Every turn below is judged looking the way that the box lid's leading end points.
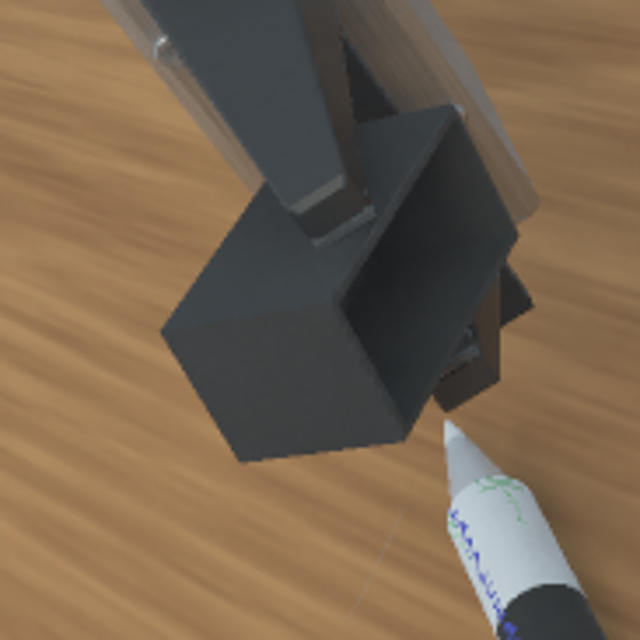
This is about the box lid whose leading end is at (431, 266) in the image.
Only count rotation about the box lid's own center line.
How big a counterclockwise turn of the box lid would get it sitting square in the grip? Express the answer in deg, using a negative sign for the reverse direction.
-12

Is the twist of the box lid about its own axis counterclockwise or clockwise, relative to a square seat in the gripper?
Counterclockwise
